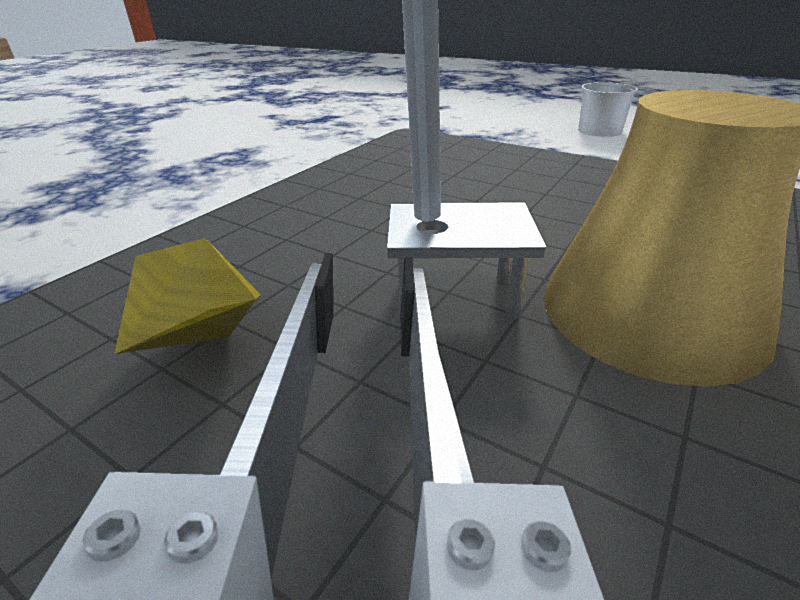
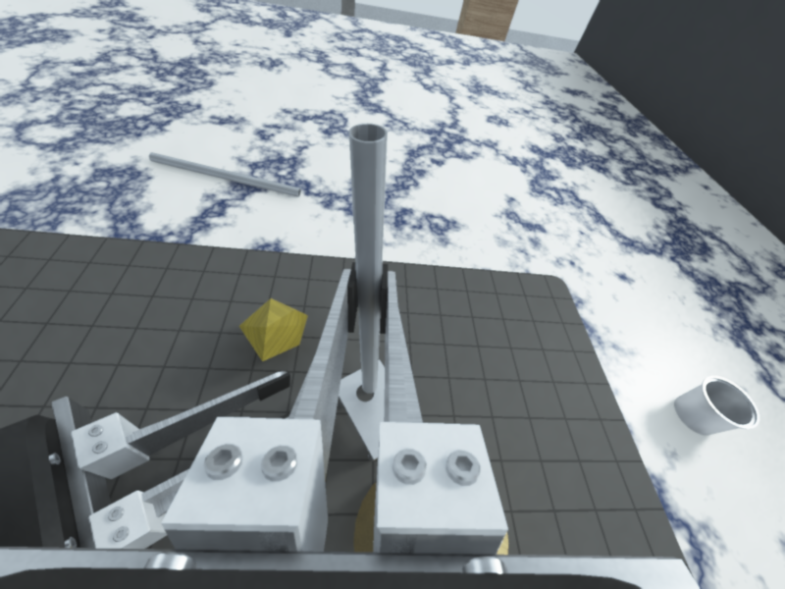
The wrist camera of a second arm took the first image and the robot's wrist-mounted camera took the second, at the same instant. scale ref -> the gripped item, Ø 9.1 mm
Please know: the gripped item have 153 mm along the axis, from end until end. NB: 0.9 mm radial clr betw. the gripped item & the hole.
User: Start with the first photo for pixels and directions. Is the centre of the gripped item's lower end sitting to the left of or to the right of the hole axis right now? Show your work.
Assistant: Tip at (427, 214), hole at (432, 226)
Gap along the axis ≈ 2.7 mm
Pushed straight in, it lands at (427, 221)
Its miss has a component of 5.2 px left
Scale that way ≈ 3.0 px/mm
Offset = 5.2 / 3.0 = 1.7 mm
So: Left
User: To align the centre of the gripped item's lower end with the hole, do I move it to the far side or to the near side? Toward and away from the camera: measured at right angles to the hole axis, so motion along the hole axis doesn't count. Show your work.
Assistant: The first photo: tip at (427, 214), hole at (432, 226)
The second photo: tip at (369, 385), hole at (365, 392)
Let g be the gap along the axis, d the offset away from the first photo's camera, and s the offset to the right in the first photo
s ≈ -1.7 mm
In the first photo it looks 4.0 mm out along the axis: 0.9 g + 0.44 d = 4.0
In the second photo it looks 1.7 mm across the axis (right is positive): 0.76 d + 0.65 s = 1.7
Solving: g = 2.6 mm, d = 3.7 mm
So: Near side
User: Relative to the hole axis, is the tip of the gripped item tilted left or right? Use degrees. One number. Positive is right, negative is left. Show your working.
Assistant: Tip at (427, 214)
50 mm back along its center line: (421, 49)
If it were straight, that would be at (430, 46)
The difference has a component of 8.4 px left
At about 3.69 px/mm, that's 8.4 / 3.69 = 2.3 mm
Its back end leans asin(2.3 / 50) = 3° that way, so its tip points right
So: 3
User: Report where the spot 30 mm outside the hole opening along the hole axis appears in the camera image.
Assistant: (434, 134)
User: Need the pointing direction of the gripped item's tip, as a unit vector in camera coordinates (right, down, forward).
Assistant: [0.07, 0.77, 0.64]
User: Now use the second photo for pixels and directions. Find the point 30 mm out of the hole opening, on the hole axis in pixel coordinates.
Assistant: (370, 371)
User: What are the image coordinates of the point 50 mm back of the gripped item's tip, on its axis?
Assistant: (369, 345)
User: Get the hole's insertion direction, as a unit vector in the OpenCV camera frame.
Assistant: [-0.15, 0.60, 0.79]
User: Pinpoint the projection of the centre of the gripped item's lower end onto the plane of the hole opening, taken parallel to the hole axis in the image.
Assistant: (369, 387)
